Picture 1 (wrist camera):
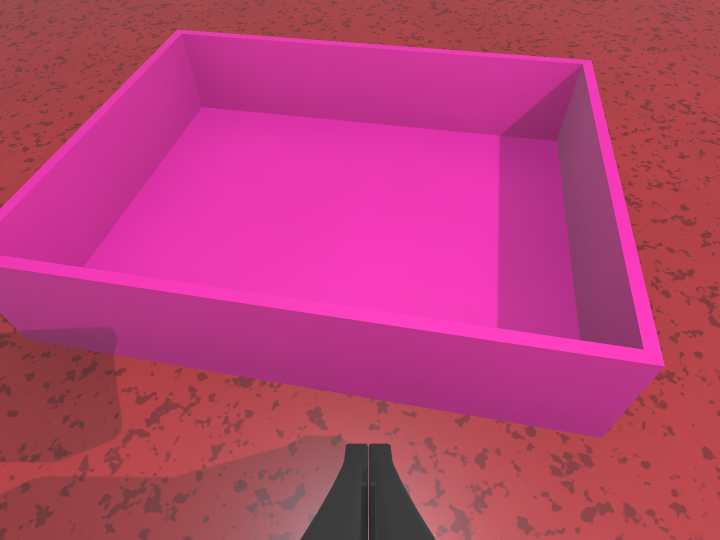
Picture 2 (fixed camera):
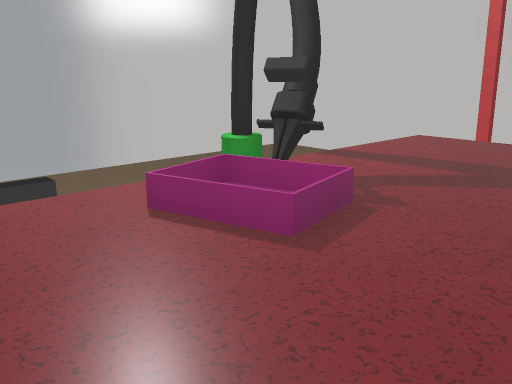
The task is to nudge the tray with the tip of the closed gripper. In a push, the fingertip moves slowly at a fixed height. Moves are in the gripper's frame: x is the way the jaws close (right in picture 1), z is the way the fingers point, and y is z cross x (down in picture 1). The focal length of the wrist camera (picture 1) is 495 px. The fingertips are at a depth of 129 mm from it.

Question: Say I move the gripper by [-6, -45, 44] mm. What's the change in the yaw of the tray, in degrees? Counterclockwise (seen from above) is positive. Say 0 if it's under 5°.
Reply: 0

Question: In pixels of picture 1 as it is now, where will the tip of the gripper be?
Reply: [351, 288]

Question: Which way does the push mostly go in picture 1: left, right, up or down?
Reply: up

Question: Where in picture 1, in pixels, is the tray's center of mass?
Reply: [339, 200]

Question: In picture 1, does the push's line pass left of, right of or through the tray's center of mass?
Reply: Through it
